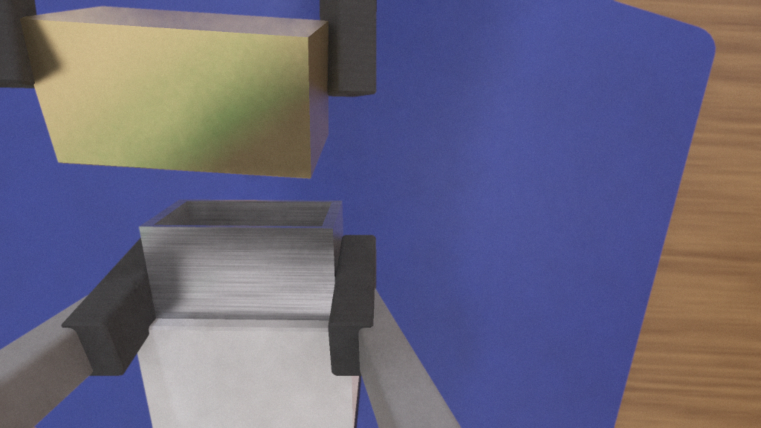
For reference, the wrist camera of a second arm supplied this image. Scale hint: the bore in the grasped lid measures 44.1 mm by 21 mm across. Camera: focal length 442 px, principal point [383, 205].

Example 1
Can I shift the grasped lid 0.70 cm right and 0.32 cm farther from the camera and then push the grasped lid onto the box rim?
Not yet. Tilt the grasped lid's rear end 10° farther from the camera, pivoting on its leading end. Then make that move, and push it straight on.
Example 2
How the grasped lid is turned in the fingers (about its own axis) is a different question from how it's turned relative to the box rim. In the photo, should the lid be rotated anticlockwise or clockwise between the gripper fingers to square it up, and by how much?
It should be rotated 24° anticlockwise between the fingers.
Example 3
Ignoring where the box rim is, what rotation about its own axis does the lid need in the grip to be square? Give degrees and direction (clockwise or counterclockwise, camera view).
24° counterclockwise
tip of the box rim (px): [249, 212]
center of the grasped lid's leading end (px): [209, 147]
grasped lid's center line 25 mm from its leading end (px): [192, 24]
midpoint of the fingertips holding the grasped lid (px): [200, 90]
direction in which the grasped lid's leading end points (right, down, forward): [-0.06, 0.88, 0.48]
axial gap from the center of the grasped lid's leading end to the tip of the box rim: 1.68 cm
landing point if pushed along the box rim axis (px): [218, 220]
